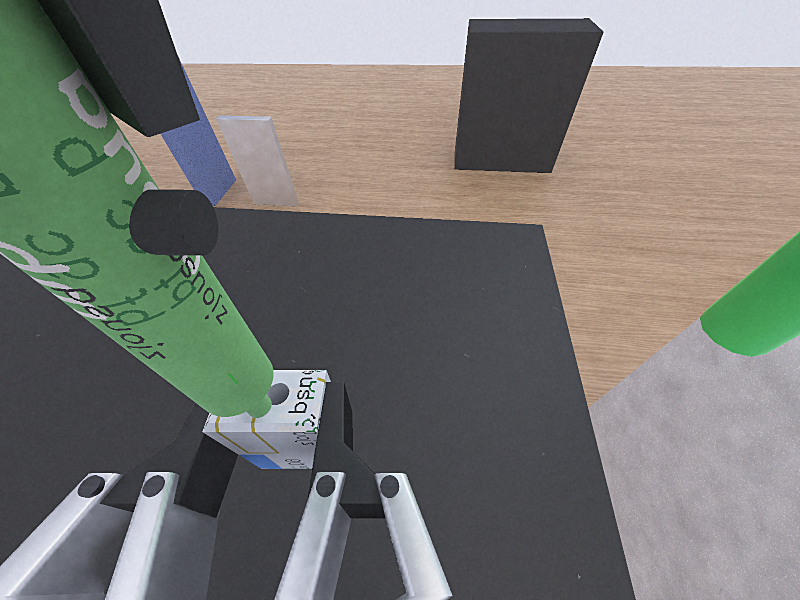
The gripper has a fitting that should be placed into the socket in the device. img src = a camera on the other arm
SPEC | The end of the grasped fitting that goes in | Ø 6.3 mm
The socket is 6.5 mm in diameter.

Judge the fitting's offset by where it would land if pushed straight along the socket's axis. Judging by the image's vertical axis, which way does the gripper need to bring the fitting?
Up
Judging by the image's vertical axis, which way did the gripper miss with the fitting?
Down
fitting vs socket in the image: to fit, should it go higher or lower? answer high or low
high
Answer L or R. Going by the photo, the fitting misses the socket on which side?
L
